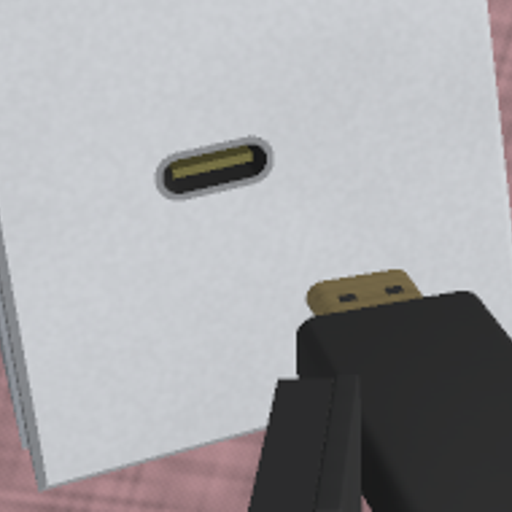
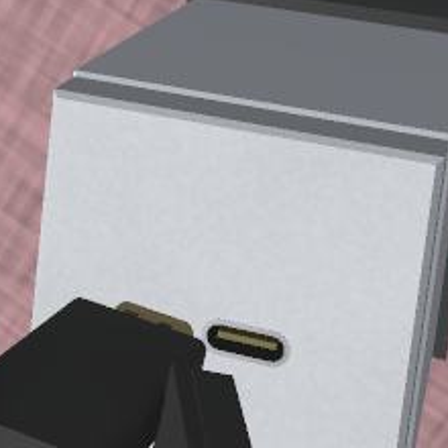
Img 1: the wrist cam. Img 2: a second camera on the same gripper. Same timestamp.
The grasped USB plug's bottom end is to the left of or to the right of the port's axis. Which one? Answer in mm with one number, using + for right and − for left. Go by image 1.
7.8

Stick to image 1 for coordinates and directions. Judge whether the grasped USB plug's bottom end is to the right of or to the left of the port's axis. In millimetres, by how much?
right, 7.8 mm

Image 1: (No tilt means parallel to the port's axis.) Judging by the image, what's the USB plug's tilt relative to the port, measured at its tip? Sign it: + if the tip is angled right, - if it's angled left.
-2°

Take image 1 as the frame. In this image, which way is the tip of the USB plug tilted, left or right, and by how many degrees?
Left, 2 degrees

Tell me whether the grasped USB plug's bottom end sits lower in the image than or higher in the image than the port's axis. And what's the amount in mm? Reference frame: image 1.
lower, 5.4 mm

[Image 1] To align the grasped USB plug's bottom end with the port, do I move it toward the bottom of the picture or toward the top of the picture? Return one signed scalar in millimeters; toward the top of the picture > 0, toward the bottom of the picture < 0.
5.4

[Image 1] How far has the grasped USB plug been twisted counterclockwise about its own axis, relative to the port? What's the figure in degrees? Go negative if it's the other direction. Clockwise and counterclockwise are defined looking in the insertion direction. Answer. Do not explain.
-6

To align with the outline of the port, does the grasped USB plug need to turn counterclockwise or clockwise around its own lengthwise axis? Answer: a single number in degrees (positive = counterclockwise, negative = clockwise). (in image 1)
6

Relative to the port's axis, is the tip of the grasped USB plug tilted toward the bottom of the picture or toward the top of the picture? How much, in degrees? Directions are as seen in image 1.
up, 5°

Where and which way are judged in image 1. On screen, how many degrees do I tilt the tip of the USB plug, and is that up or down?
5°, down
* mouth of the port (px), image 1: [215, 168]
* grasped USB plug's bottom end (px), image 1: [357, 288]
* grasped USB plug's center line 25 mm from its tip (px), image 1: [477, 469]
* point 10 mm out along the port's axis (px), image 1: [241, 211]
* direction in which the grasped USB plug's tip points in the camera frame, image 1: [-0.36, -0.26, 0.90]
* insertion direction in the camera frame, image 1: [-0.33, -0.18, 0.93]
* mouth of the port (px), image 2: [245, 342]
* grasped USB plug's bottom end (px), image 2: [154, 322]
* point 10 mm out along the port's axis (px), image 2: [226, 378]
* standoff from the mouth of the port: 14.8 mm
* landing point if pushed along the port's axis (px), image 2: [188, 275]
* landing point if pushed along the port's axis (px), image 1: [308, 219]

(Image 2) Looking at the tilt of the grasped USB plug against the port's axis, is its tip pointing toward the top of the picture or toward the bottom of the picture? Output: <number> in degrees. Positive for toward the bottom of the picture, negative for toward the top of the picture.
5

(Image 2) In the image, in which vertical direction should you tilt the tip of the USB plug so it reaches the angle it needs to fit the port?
Up
